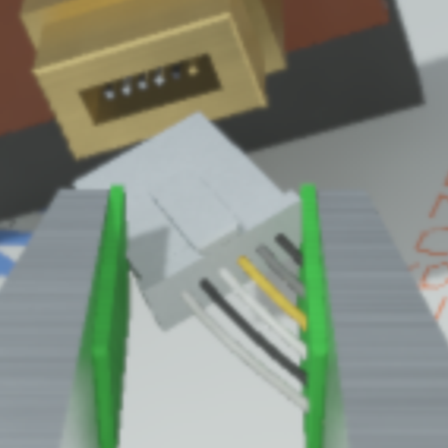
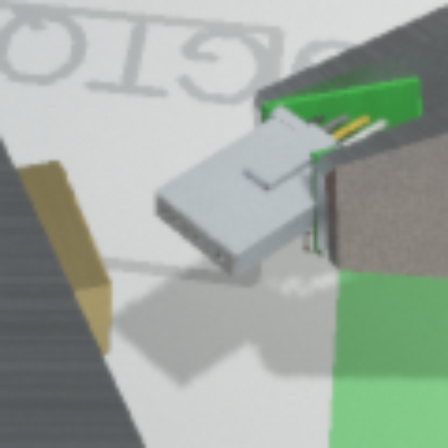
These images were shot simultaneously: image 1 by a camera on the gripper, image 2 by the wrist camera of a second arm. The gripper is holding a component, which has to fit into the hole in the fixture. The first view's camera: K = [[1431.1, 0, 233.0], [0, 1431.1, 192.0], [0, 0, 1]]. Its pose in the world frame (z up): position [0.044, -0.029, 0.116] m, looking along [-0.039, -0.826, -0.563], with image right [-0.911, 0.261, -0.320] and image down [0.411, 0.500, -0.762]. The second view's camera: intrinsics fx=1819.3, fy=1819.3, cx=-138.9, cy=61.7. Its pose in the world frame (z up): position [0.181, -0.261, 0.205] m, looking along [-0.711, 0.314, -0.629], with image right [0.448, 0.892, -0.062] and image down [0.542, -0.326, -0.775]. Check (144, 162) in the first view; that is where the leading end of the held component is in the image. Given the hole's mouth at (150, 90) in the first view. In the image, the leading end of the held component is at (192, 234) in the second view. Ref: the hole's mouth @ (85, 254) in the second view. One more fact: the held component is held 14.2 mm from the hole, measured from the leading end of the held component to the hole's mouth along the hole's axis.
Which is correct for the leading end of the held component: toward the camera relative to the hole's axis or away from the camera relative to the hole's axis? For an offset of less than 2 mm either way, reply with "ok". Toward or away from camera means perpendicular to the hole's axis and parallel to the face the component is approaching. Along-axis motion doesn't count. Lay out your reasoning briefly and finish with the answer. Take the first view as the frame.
The first view: tip at (144, 162), hole at (150, 90)
The second view: tip at (192, 234), hole at (85, 254)
Let g be the gap along the axis, d the offset away from the first view's camera, and s the offset to the right in the first view
s ≈ 0.0 mm
In the first view it looks 7.6 mm out along the axis: 0.54 g + 0.84 d = 7.6
In the second view it looks 13.9 mm out along the axis: 0.98 g - 0.08 d - 0.19 s = 13.9
Solving: g = 14.2 mm, d = -0.1 mm
Answer: ok
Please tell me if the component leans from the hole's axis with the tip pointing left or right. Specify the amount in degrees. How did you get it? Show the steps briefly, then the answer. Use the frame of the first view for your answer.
Tip at (144, 162)
20 mm back along its center line: (216, 247)
If it were straight, that would be at (133, 287)
The difference has a component of 78.8 px right
At about 10.82 px/mm, that's 78.8 / 10.82 = 7.3 mm
Its rear end leans asin(7.3 / 20) = 21° that way, so its tip points left
Answer: Left, 21°
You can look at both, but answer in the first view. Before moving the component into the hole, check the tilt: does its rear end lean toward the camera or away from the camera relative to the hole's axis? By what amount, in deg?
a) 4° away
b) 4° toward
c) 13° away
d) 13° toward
d
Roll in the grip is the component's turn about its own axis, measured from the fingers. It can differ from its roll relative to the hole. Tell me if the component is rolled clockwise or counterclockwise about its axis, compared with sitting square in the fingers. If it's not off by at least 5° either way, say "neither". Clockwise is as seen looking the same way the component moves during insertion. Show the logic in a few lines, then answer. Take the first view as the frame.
Across its tip, its midline runs from (81, 199) to (205, 127)
Square in the fingers, that would run from (74, 174) to (211, 151)
So it's rolled about 22° counterclockwise
Answer: Counterclockwise
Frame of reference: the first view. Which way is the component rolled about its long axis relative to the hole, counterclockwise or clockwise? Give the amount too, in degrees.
Counterclockwise, 2°
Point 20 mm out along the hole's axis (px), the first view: (141, 196)
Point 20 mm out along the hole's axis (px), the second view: (235, 227)
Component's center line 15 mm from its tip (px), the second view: (276, 181)
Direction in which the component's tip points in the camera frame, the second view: [-0.81, 0.43, -0.40]
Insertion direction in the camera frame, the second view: [-0.98, 0.16, -0.11]
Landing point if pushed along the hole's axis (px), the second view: (85, 254)
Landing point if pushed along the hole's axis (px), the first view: (150, 89)
